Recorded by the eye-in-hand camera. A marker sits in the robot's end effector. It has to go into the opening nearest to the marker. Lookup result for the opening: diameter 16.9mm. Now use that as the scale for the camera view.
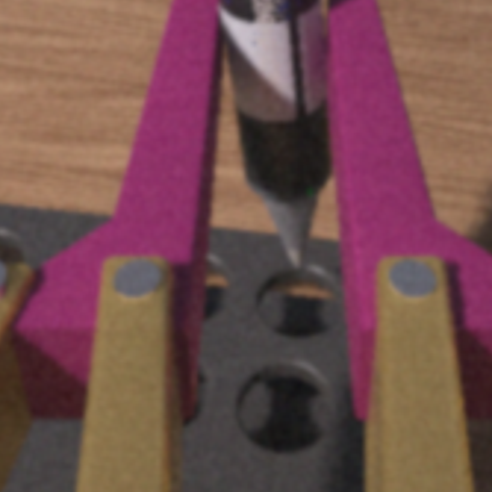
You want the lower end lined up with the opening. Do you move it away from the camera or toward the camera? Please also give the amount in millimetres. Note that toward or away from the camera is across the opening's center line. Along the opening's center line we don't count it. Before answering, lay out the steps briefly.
Lower end at [298, 262], opening at [299, 299]
Gap along the axis ≈ 11.7 mm
Pushed straight in, it lands at [297, 303]
Its miss has a component of 3.4 px toward the camera
Scale that way ≈ 4.14 px/mm
Offset = 3.4 / 4.14 = 0.8 mm
=> 0.8 mm away
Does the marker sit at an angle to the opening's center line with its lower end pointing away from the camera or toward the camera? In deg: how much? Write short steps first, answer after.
If it were straight, the marker would be seen about 41° from end-on
It's seen about 38° from end-on
Its top leans 41 - 38 = 3° toward the camera, so its lower end points away from the camera
=> 3° away
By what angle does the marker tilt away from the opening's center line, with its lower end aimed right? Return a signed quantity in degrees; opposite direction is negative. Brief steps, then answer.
Lower end at [298, 262]
50 mm back along its center line: [277, 64]
If it were straight, that would be at [302, 53]
The difference has a component of 24.6 px left
At about 6.04 px/mm, that's 24.6 / 6.04 = 4.1 mm
Its top leans asin(4.1 / 50) = 5° that way, so its lower end points right
=> 5
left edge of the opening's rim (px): [258, 298]
